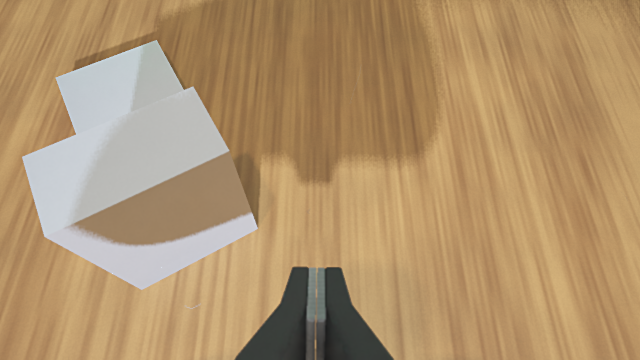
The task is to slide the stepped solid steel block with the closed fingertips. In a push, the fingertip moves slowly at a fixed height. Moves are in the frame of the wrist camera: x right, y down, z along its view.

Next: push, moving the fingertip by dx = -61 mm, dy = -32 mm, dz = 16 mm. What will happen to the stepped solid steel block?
It slides, and turns clockwise by about 10° (seen from above).
